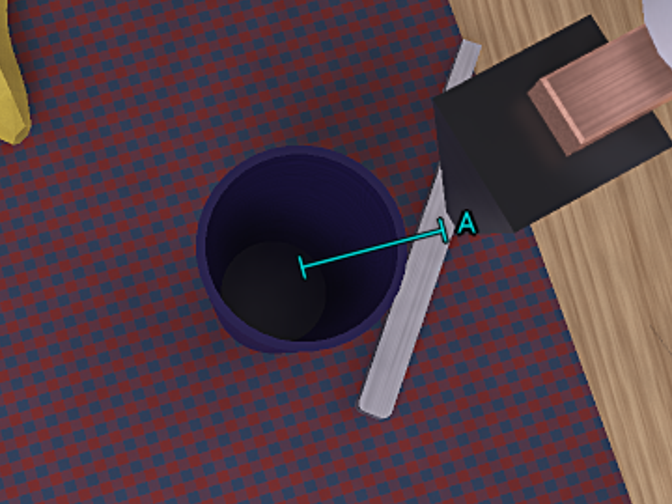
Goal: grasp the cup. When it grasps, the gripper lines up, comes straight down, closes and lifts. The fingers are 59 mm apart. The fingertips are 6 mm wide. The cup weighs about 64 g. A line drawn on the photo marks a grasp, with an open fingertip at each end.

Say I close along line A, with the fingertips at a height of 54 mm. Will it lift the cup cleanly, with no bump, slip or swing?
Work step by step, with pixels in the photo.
Open fingertips: (302, 267) and (442, 230)
Way in: clear.
The fingers overlap it by 36 mm from their tips.
Width at the pads: 7 mm
Once gripped, the pads press on it head-on.
Weight: about 64 g
Center of mass: (284, 274), 35 mm horizontally from the middle of where it's gripped
The pads can hold that.
Answer: Yes.
